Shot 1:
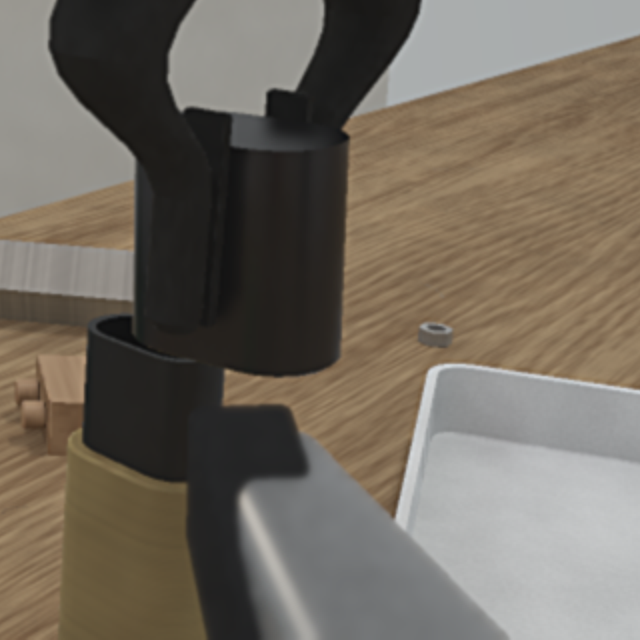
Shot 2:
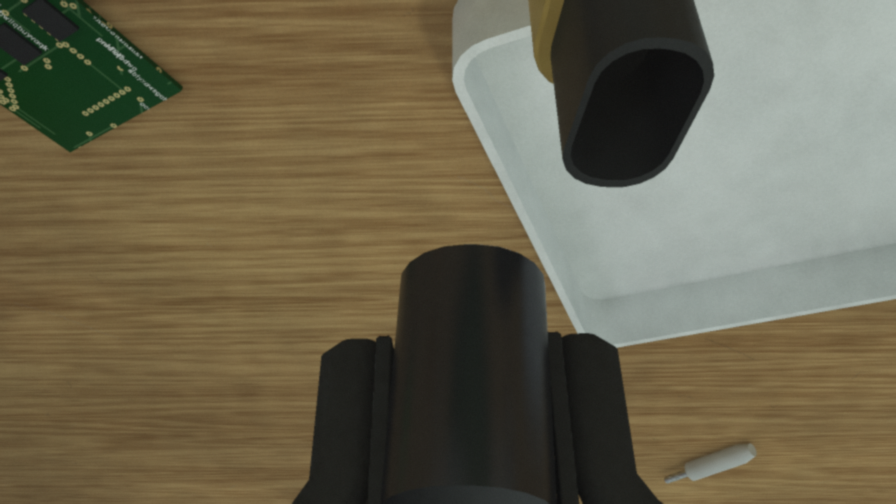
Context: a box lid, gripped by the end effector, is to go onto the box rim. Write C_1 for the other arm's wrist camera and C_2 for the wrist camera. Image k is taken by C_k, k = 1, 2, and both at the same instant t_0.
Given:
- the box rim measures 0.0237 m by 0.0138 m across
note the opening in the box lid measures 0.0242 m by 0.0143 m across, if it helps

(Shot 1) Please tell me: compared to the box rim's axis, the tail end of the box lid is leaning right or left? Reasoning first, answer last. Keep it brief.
Leading end at (234, 343)
20 mm back along its center line: (238, 201)
If it were straight, that would be at (244, 200)
The difference has a component of 6.4 px left
At about 7.65 px/mm, that's 6.4 / 7.65 = 0.8 mm
Its tail end leans asin(0.8 / 20) = 2° that way, so its leading end points right
Final answer: Left
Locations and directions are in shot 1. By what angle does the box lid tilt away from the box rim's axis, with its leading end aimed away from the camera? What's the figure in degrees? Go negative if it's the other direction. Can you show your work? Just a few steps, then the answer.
If it were straight, the box lid would be seen about 71° from end-on
It's seen about 70° from end-on
Its tail end leans 71 - 70 = 1° towards the camera, so its leading end points away from the camera
Final answer: 1
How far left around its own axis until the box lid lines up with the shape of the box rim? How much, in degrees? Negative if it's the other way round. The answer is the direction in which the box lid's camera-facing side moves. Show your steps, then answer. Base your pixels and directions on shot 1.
Across its leading end, its midline runs from (145, 321) to (331, 367)
Matched to the box rim, that would run from (155, 317) to (322, 372)
So it's rolled about 9° right
Final answer: 9
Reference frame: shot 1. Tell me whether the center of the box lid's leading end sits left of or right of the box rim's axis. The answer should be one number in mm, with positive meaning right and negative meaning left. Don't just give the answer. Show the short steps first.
Leading end at (234, 343), box rim at (155, 336)
Gap along the axis ≈ 10.1 mm
Pushed straight on, it lands at (229, 413)
Its miss has a component of 78.4 px right
Scale that way ≈ 6.91 px/mm
Offset = 78.4 / 6.91 = 11.3 mm
Final answer: 11.3
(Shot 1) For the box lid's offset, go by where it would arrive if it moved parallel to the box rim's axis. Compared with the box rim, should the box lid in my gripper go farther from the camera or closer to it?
It should go farther from the camera.
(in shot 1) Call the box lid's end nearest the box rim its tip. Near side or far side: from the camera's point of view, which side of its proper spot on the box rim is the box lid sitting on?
Near side
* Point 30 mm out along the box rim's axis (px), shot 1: (167, 150)
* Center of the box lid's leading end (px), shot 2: (472, 308)
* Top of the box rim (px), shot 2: (633, 120)
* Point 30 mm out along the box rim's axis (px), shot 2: (679, 349)
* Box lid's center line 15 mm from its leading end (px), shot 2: (470, 409)
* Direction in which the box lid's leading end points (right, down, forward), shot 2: [0.04, -0.80, 0.61]
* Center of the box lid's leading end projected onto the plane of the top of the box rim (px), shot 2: (471, 247)
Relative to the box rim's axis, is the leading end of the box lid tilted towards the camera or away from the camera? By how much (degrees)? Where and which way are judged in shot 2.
Away, 2°
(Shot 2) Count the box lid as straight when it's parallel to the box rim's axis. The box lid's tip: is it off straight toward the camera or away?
Away, by 2°.
